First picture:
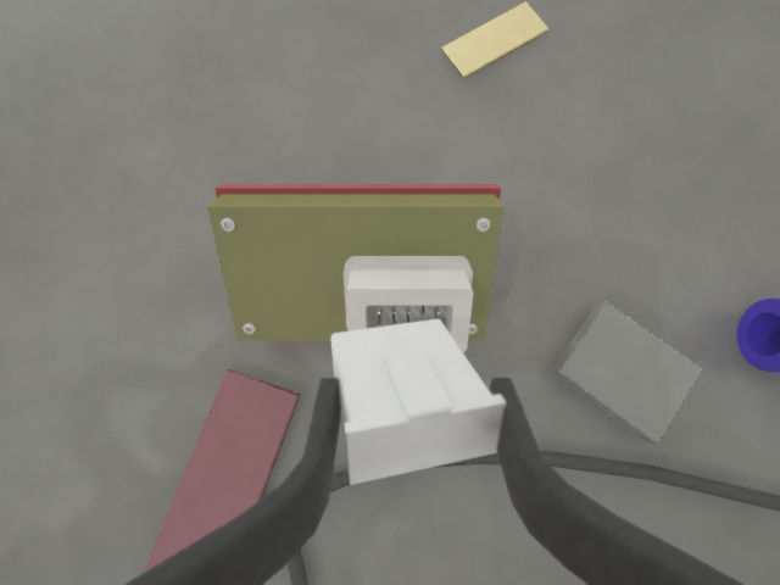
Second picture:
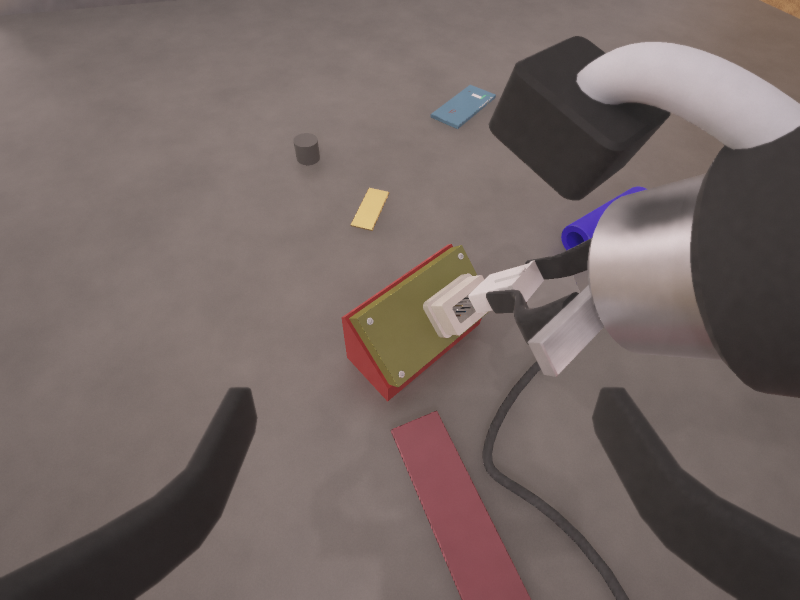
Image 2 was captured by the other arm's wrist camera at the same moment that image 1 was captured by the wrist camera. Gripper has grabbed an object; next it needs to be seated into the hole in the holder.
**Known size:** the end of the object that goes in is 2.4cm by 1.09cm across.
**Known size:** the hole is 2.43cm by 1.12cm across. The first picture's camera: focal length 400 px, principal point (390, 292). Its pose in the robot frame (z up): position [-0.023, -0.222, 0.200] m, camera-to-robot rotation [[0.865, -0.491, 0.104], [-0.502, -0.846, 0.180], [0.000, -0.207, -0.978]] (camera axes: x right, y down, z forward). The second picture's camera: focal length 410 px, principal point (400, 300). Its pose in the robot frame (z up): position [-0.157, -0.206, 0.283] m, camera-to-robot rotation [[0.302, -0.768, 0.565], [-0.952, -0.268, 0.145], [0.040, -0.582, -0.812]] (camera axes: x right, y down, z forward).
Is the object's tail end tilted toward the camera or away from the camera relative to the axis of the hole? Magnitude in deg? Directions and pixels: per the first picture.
0°
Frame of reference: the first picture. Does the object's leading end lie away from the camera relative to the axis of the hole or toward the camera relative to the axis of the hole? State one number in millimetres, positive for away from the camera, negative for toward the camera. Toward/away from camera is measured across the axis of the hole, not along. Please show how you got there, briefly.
The first picture: leading end at (387, 346), hole at (408, 322)
The second picture: leading end at (483, 293), hole at (470, 304)
Let g be the gap along the axis, d the offset away from the first picture's camera, and s the offset to the right in the first picture
s ≈ -5.5 mm
In the first picture it looks 4.9 mm out along the axis: 0.55 g + 0.84 d + 0.04 s = 4.9
In the second picture it looks -5.5 mm across the axis (down is positive): 0.84 d - 0.54 s = -5.5
Solving: g = 24.7 mm, d = -10.1 mm
So: -10.1
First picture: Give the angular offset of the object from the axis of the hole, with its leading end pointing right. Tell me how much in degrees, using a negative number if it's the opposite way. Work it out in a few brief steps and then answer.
Leading end at (387, 346)
20 mm back along its center line: (414, 411)
If it were straight, that would be at (386, 415)
The difference has a component of 28.0 px right
At about 5.76 px/mm, that's 28.0 / 5.76 = 4.9 mm
Its tail end leans asin(4.9 / 20) = 14° that way, so its leading end points left
So: -14
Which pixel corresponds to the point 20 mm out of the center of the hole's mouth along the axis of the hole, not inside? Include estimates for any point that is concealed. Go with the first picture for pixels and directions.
(412, 368)
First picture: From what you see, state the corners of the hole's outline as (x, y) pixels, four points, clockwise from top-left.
(365, 305), (453, 305), (450, 338), (366, 338)
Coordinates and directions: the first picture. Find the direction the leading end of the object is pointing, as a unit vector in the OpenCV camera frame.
[-0.24, -0.45, 0.86]
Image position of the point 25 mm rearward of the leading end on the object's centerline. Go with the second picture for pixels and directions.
(524, 283)
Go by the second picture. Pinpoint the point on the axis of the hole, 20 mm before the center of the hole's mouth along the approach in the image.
(493, 303)
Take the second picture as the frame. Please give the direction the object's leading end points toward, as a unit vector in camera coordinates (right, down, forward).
[-0.63, 0.18, 0.76]
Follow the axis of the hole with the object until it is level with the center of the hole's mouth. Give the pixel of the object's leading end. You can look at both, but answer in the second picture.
(455, 295)
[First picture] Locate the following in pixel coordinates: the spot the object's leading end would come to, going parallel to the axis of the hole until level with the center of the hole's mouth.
(388, 291)
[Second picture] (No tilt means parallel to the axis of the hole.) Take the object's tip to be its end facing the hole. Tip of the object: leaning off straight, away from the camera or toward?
Toward
